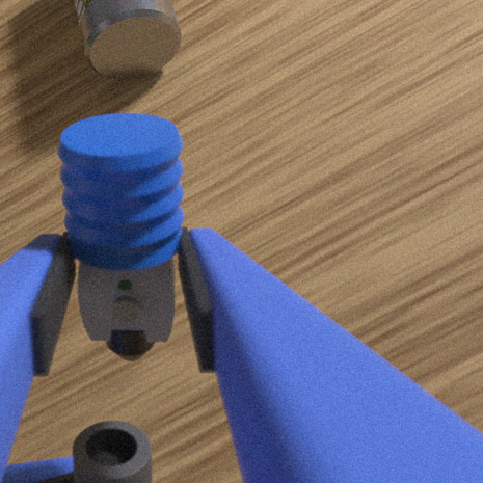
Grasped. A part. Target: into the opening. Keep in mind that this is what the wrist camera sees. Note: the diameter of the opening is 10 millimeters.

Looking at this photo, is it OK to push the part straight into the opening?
Not yet. Swing the part's rear end 5° to the far side, pivoting on its leading end. Move the part 4.5 mm left and 7.8 mm to the near side. Then push it straight in.
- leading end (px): [131, 353]
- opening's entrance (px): [111, 446]
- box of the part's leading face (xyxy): [119, 345, 142, 361]
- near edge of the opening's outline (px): [112, 466]
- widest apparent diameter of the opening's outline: 52 px
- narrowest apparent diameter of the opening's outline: 38 px
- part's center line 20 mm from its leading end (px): [126, 266]
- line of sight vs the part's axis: 50°
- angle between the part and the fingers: 75°
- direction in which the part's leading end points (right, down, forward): [0.07, 0.91, 0.42]
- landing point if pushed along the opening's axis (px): [133, 417]
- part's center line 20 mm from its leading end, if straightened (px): [128, 261]
